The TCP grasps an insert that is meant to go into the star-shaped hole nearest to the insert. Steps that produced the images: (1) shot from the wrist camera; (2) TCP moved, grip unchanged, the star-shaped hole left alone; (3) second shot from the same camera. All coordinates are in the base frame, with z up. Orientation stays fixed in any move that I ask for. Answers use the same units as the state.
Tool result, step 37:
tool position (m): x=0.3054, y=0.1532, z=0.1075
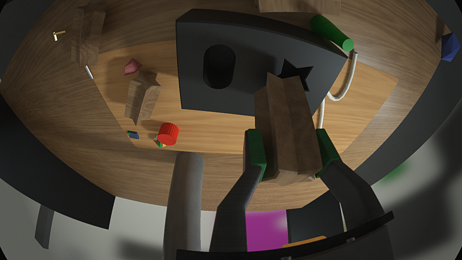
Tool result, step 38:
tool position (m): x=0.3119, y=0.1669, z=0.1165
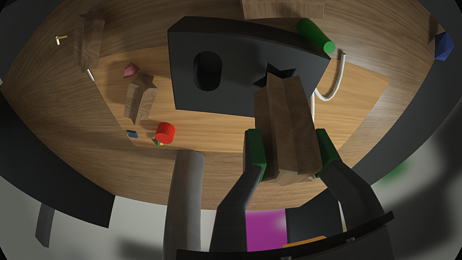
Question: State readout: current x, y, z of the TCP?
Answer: x=0.3119, y=0.1669, z=0.1165
